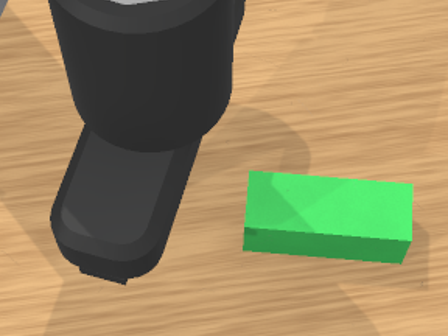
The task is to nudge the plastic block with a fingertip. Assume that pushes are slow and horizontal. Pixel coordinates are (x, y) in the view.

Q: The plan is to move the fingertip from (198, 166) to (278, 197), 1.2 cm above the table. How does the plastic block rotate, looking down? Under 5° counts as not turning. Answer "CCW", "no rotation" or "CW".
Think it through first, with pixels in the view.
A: In the view, it goes mostly right.
The center of mass is at (326, 217).
The push's line passes through the center of mass.
Pushing right, through the center of mass, slides it with almost no turn.
Answer: no rotation
